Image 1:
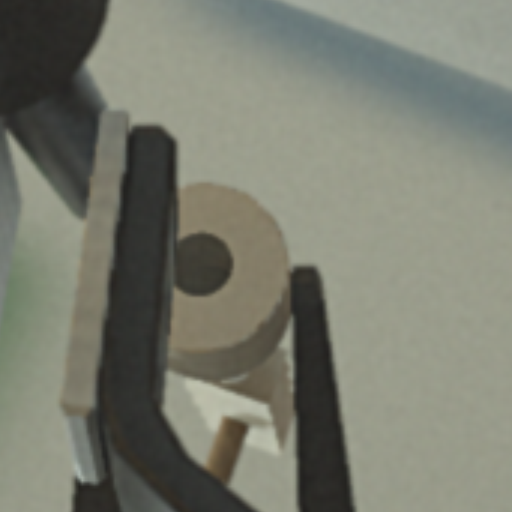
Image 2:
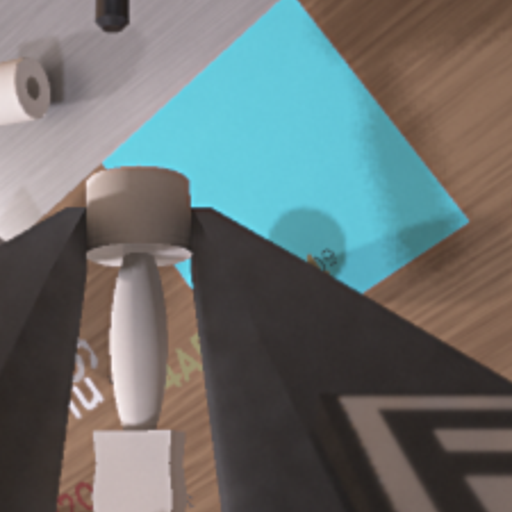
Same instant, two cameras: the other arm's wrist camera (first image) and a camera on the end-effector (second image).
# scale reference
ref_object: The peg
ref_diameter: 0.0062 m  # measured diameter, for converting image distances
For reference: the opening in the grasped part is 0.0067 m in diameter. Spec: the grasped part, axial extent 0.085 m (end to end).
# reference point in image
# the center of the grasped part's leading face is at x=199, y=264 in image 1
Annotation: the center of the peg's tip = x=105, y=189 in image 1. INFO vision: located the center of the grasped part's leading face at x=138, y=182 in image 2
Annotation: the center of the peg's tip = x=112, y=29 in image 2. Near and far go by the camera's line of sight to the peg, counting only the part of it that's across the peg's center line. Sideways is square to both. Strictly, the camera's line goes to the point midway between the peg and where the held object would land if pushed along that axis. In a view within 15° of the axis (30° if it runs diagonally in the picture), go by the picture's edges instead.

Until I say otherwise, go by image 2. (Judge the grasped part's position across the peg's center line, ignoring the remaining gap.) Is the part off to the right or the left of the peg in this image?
The right

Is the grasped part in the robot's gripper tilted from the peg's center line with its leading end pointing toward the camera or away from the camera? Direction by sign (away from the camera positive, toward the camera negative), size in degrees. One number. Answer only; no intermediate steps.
5

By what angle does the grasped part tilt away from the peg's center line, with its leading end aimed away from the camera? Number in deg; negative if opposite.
5
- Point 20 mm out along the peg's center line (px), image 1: x=143, y=249
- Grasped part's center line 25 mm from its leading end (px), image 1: x=221, y=329
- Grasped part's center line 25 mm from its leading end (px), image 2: x=139, y=328
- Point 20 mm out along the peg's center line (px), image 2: x=111, y=139
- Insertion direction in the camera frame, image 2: [0.00, -0.99, 0.16]
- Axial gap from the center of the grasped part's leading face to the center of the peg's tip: 27.5 mm
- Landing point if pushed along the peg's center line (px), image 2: x=138, y=29
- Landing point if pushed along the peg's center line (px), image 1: x=164, y=186

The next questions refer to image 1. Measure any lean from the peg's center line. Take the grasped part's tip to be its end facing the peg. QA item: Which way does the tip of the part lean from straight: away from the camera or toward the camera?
The tip leans 5° away from the camera.
